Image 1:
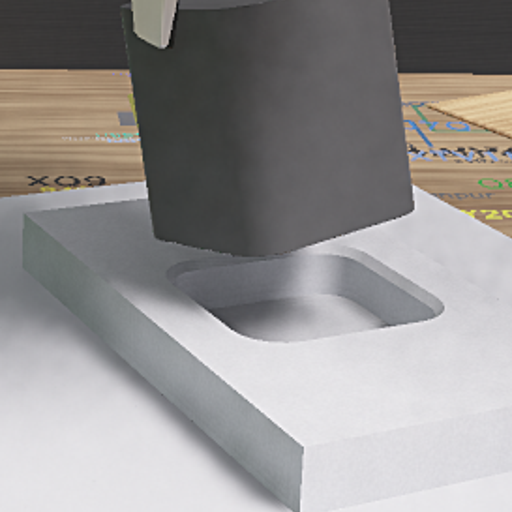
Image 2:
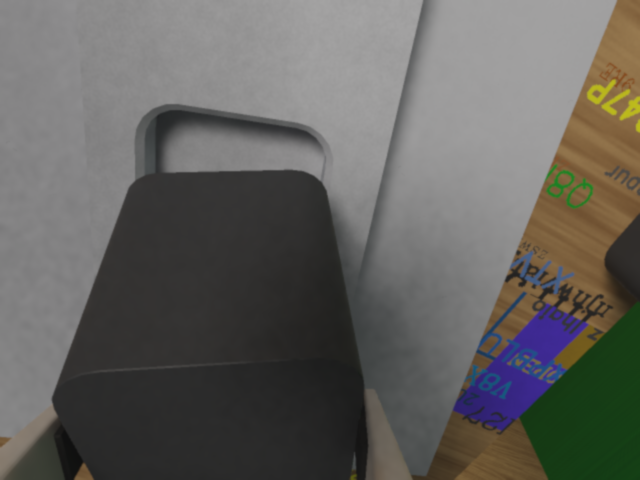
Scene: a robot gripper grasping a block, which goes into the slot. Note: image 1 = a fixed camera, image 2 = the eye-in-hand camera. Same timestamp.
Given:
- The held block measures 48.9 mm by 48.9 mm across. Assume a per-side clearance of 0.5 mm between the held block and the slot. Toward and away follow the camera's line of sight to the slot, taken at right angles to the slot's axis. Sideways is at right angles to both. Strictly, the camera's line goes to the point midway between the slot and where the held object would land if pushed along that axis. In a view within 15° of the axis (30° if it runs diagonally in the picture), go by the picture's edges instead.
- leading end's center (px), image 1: [283, 222]
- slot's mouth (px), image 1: [303, 289]
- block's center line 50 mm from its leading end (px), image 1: [254, 10]
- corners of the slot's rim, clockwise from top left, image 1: [160, 267], [340, 242], [452, 312], [259, 344]
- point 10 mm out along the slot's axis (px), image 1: [305, 248]
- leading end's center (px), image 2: [234, 250]
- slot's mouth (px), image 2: [231, 206]
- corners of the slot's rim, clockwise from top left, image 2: [141, 106], [331, 135], [304, 289], [143, 268]
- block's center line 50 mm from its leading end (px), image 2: [224, 424]
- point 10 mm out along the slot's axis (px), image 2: [225, 222]
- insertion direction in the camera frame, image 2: [-0.02, -0.47, 0.88]
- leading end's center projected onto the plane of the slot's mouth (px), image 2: [241, 224]
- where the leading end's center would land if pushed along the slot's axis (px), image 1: [279, 283]
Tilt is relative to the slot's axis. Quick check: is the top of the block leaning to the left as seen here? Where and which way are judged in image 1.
Yes.
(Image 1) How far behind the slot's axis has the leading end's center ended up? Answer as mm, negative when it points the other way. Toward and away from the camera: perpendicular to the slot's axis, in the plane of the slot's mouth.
2.9
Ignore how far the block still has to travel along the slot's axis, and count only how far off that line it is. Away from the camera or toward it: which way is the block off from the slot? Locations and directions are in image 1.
away
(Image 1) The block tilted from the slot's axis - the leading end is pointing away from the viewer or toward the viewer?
toward
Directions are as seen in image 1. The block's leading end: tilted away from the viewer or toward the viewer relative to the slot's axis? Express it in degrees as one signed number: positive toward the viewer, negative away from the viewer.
6
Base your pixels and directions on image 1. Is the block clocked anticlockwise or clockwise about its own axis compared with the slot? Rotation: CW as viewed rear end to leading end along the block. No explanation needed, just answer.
anticlockwise
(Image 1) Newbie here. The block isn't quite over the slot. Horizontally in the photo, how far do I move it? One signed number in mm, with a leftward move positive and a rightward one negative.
-5.6 mm
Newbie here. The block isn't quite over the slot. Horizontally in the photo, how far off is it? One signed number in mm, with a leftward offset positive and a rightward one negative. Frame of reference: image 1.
+5.6 mm
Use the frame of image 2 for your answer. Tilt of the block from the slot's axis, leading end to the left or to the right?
left
